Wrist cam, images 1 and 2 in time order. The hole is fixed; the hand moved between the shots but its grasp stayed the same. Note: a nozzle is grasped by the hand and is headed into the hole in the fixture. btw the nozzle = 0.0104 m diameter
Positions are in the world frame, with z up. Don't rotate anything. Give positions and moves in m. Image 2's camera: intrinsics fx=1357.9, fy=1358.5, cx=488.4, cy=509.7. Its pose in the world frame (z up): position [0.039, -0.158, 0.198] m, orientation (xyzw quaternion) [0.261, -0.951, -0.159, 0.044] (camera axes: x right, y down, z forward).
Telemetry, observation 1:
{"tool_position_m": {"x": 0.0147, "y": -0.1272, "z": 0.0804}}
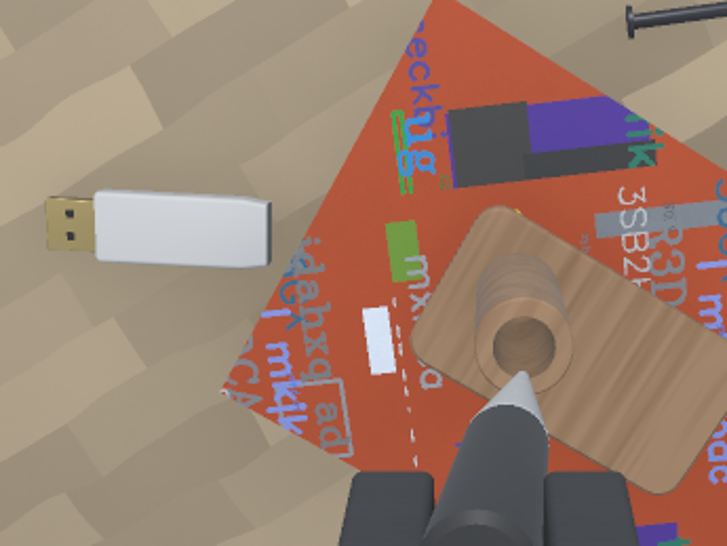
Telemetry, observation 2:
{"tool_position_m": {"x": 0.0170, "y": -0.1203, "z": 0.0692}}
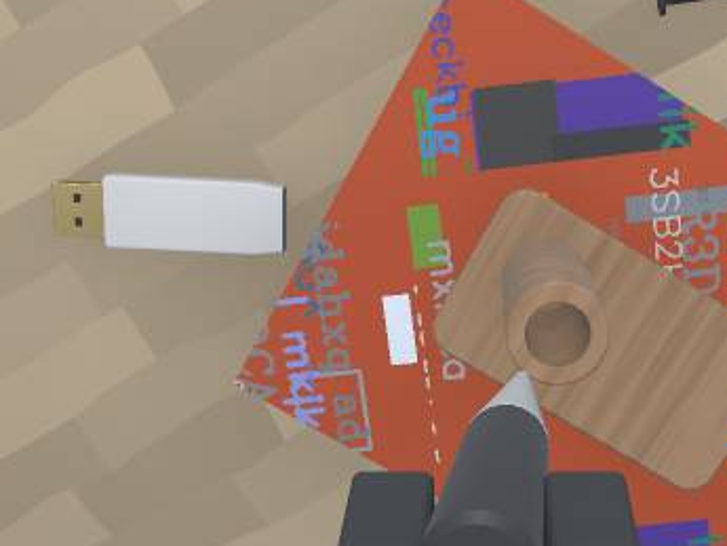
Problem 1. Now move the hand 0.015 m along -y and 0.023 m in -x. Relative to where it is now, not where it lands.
{"x": -0.0230, "y": -0.0150, "z": 0.0000}

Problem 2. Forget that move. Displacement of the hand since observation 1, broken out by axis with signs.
{"x": 0.0023, "y": 0.0069, "z": -0.0112}
